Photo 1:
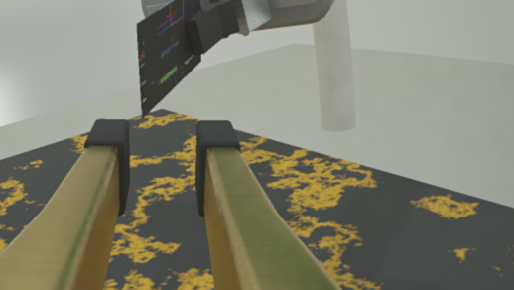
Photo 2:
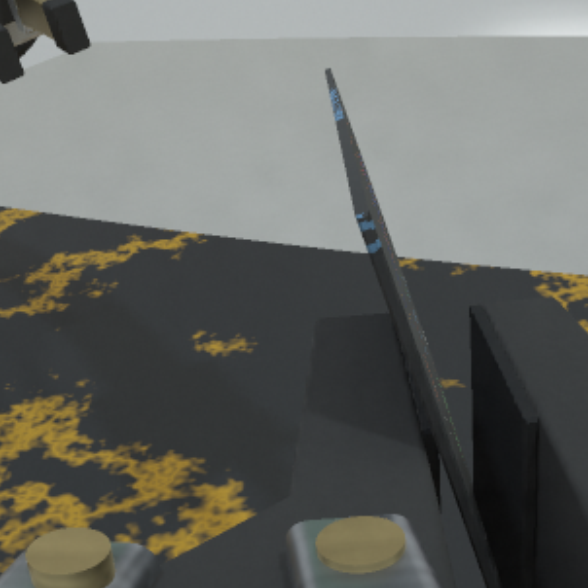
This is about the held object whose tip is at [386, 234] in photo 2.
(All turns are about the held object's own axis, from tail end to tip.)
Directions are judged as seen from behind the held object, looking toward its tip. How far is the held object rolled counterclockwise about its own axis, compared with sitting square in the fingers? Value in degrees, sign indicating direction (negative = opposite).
15
